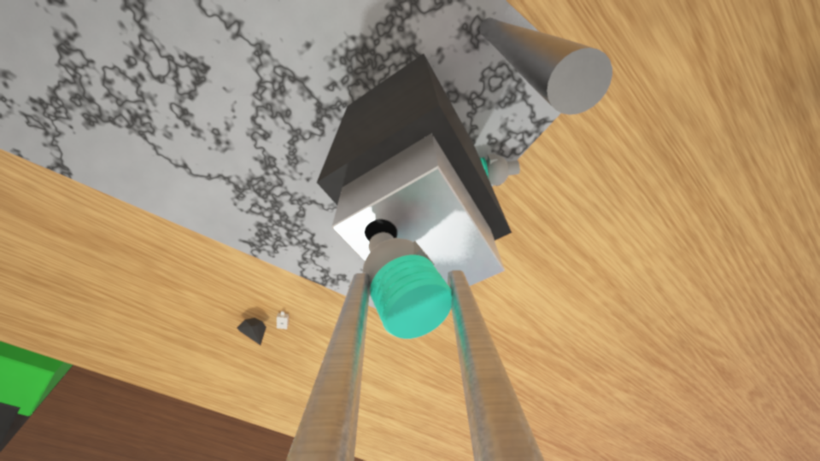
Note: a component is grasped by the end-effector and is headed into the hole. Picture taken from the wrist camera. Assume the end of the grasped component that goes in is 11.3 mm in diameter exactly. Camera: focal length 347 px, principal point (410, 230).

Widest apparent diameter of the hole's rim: 31 px
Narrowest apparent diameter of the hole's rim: 24 px
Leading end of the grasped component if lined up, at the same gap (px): (380, 237)
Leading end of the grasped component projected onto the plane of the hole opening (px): (381, 239)
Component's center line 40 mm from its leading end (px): (418, 310)
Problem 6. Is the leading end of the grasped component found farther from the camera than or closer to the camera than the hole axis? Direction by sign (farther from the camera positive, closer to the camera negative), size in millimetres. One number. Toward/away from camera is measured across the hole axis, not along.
3.4
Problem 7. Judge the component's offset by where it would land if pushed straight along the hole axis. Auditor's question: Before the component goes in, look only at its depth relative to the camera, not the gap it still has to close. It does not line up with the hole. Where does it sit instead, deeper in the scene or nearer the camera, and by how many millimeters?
Deeper in the scene, 3.4 mm
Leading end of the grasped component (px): (380, 243)
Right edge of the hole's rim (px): (396, 234)
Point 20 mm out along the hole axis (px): (378, 265)
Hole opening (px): (380, 232)
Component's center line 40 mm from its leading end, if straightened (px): (375, 321)
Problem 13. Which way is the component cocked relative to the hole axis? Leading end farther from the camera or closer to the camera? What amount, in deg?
Farther, 6°
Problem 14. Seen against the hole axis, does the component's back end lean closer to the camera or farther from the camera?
Closer
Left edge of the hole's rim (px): (365, 231)
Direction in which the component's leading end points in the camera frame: [-0.37, -0.51, 0.78]
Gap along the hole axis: 2.9 mm
